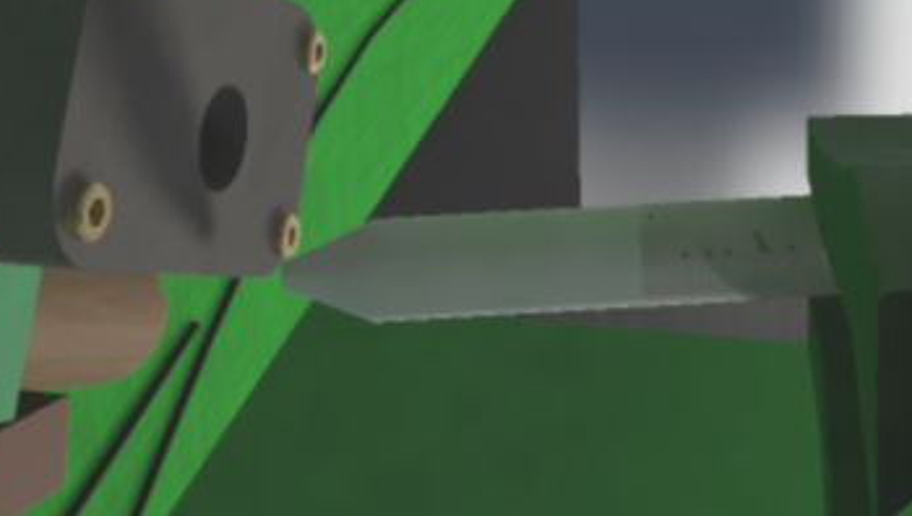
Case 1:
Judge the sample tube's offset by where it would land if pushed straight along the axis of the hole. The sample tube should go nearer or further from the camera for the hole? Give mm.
Nearer, 7 mm.

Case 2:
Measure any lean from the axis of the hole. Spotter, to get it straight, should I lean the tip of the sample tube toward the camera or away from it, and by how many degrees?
Away from the camera, 7°

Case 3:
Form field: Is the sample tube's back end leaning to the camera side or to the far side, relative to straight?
The back end leans 7° to the far side.

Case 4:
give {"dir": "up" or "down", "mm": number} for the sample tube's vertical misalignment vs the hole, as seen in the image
{"dir": "down", "mm": 15}

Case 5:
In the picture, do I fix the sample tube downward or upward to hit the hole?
Fix it upward in the picture.

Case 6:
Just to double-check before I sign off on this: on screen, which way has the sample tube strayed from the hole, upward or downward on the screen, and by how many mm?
Downward, 15 mm

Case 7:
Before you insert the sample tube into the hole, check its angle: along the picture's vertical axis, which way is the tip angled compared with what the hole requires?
Down
